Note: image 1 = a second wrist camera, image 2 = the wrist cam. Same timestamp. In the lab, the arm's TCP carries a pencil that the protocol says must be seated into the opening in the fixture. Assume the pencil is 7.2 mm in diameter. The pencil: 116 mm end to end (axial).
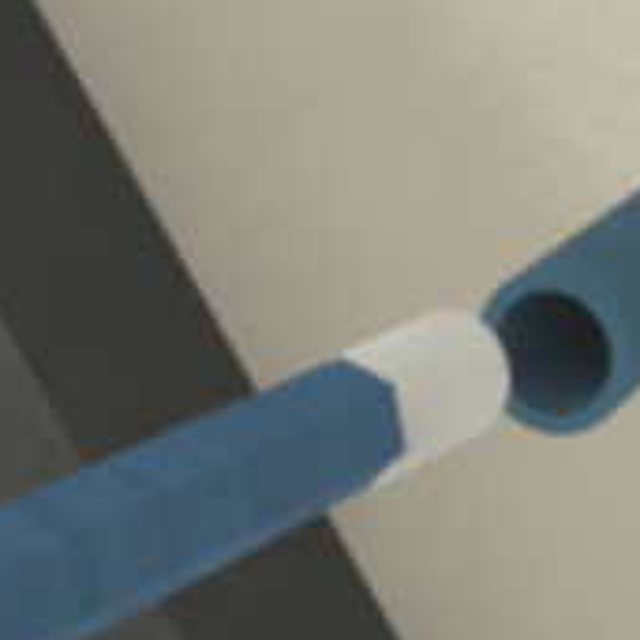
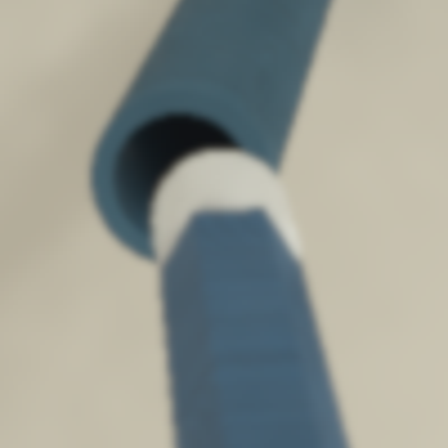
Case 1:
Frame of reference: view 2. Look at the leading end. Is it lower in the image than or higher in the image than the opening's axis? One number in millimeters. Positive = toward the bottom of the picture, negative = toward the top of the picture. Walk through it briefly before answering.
Leading end at (220, 213), opening at (181, 179)
Gap along the axis ≈ 7.3 mm
Pushed straight in, it lands at (232, 180)
Its miss has a component of 1.6 px toward the bottom of the picture
Scale that way ≈ 17.62 px/mm
Offset = 1.6 / 17.62 = 0.1 mm
Answer: 0.1
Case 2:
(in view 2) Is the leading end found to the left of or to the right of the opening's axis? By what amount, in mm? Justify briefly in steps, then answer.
Leading end at (220, 213), opening at (181, 179)
Gap along the axis ≈ 7.3 mm
Pushed straight in, it lands at (232, 180)
Its miss has a component of 51.6 px right
Scale that way ≈ 18.06 px/mm
Offset = 51.6 / 18.06 = 2.9 mm
Answer: Right, 2.9 mm
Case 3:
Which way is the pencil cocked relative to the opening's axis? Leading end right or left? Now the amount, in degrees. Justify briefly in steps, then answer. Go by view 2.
Leading end at (220, 213)
30 mm back along its center line: (249, 375)
If it were straight, that would be at (159, 380)
The difference has a component of 89.6 px right
At about 22.72 px/mm, that's 89.6 / 22.72 = 3.9 mm
Its rear end leans asin(3.9 / 30) = 7° that way, so its leading end points left
Answer: Left, 7 degrees
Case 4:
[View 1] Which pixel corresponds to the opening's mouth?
(552, 352)
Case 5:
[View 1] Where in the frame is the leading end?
(463, 368)
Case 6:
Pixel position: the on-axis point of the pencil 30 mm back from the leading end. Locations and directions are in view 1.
(141, 525)
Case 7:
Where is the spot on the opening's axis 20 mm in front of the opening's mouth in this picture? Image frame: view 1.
(415, 462)
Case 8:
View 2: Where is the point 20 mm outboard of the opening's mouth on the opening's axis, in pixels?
(139, 274)
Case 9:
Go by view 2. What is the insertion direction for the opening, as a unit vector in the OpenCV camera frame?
[0.01, -0.17, 0.99]
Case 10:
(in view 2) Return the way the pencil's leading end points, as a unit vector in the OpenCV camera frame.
[-0.12, -0.16, 0.98]
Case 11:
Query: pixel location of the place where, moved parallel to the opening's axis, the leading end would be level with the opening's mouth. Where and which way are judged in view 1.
(511, 332)
